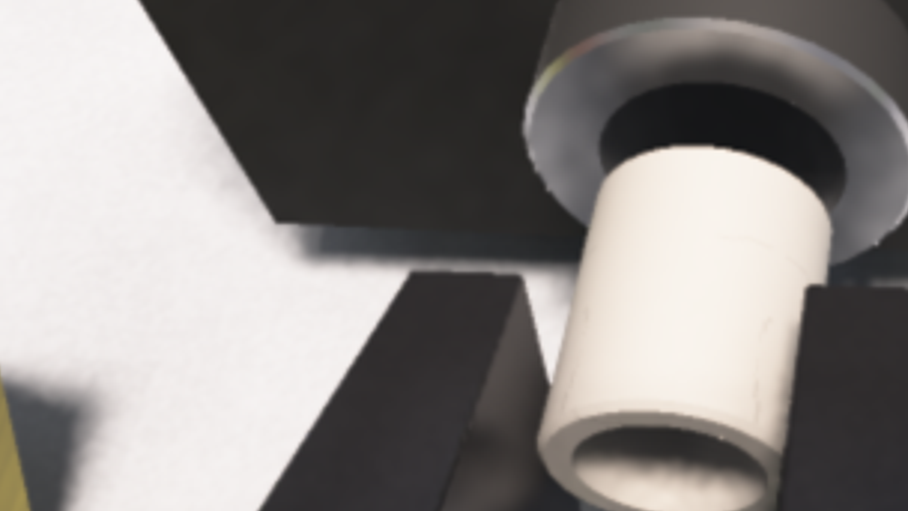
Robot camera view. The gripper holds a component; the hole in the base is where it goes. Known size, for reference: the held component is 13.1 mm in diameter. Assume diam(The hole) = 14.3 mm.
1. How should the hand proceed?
It's lined up and straight, so slide it straight in.
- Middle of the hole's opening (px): (723,167)
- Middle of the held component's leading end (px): (714,224)
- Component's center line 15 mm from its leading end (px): (672,464)
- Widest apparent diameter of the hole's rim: 250 px
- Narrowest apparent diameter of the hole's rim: 156 px
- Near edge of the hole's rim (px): (737,84)
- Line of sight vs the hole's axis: 51 degrees
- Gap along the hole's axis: 4.0 mm
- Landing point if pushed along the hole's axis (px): (723,169)
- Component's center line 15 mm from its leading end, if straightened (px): (675,464)
